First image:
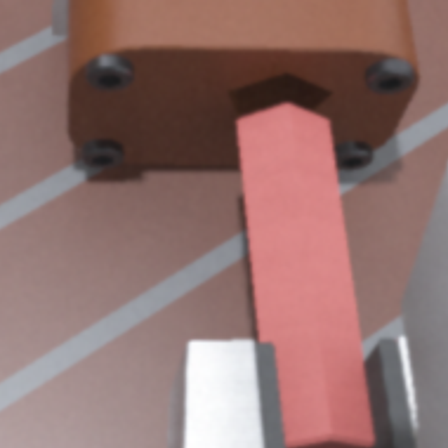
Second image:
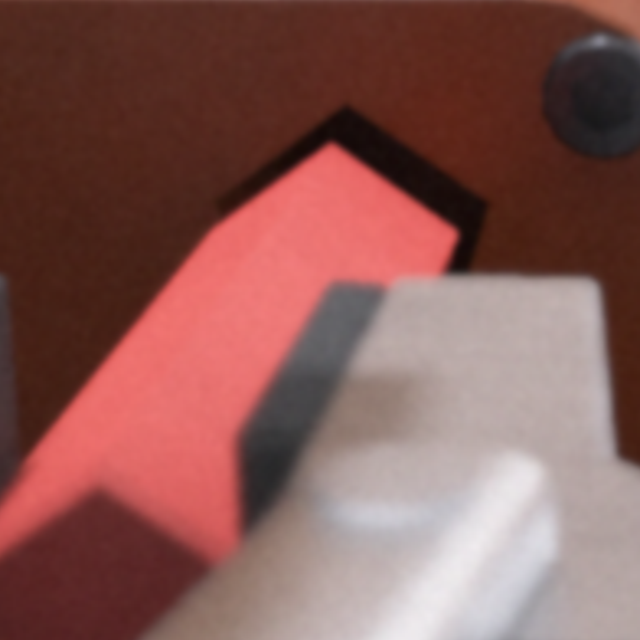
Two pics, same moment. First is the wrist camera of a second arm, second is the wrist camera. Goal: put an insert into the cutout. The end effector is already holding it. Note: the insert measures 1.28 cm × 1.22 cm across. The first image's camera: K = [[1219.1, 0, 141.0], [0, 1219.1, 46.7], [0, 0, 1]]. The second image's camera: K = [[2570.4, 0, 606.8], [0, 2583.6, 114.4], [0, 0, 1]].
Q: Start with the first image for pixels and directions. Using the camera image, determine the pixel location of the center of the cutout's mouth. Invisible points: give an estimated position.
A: (277, 100)
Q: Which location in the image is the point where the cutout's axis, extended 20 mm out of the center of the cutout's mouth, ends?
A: (290, 231)
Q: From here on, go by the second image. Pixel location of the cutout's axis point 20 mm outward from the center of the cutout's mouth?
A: (267, 370)
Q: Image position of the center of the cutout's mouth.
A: (353, 246)
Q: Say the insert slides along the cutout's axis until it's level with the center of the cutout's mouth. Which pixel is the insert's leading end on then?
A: (352, 246)
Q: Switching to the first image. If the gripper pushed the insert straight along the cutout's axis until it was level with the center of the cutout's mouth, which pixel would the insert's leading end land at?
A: (277, 100)
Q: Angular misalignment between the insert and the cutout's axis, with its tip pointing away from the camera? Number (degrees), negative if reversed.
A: 0
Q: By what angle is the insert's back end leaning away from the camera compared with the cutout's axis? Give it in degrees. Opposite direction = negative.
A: 0
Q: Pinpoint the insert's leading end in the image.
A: (279, 124)
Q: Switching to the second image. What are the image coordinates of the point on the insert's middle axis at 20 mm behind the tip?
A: (257, 399)
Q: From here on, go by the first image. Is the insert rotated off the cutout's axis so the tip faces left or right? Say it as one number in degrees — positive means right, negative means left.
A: -1
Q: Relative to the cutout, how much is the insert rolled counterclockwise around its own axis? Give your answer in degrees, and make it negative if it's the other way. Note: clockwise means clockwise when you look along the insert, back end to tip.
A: -1
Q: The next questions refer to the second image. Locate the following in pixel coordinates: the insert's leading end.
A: (338, 267)
